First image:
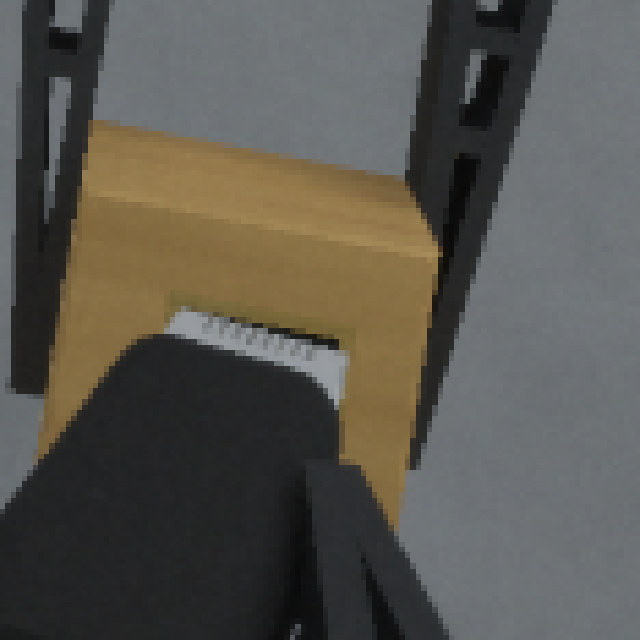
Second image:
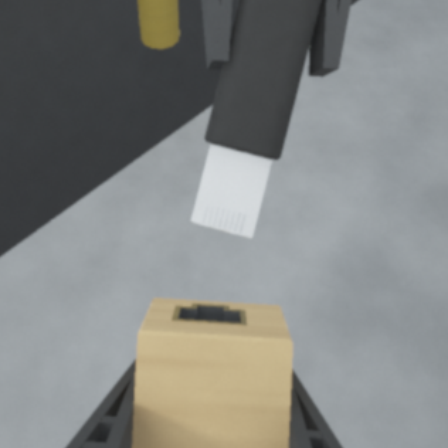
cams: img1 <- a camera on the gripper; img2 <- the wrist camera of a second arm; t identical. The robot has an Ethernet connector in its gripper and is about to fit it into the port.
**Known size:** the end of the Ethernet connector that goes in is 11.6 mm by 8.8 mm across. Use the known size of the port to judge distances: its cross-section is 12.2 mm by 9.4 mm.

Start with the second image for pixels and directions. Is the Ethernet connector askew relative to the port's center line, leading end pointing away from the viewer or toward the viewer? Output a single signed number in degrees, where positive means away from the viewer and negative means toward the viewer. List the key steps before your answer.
If it were straight, the Ethernet connector would be seen about 80° from end-on
It's seen about 81° from end-on
Its tail end leans 81 - 80 = 1° away from the viewer, so its leading end points toward the viewer
Answer: -1
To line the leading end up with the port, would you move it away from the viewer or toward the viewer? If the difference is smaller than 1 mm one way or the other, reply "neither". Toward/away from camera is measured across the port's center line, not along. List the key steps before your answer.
The second image: leading end at (221, 227), port at (209, 315)
The first image: leading end at (255, 379), port at (252, 371)
Let g be the gap along the axis, d the offset away from the second image's camera, and s the offset to the right in the second image
s ≈ 1.5 mm
In the second image it looks 15.7 mm out along the axis: 0.95 g + 0.31 d = 15.7
In the first image it looks 0.5 mm out along the axis: 0.3 g + 0.91 d - 0.29 s = 0.5
Solving: g = 18.1 mm, d = -5.0 mm
Answer: away
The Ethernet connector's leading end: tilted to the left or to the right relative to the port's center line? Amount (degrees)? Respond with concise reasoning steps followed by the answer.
Leading end at (221, 227)
30 mm back along its center line: (261, 74)
If it were straight, that would be at (228, 69)
The difference has a component of 32.3 px to the right
At about 5.28 px/mm, that's 32.3 / 5.28 = 6.1 mm
Its tail end leans asin(6.1 / 30) = 12° that way, so its leading end points to the left
Answer: 12 degrees left
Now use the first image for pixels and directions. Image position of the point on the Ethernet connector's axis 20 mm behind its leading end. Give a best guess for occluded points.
(202, 480)
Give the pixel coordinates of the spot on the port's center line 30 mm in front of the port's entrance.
(275, 530)
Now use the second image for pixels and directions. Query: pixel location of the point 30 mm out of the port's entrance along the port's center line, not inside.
(216, 163)
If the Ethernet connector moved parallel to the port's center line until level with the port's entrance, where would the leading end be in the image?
(217, 324)
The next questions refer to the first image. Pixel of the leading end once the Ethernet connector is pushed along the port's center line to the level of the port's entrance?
(243, 300)
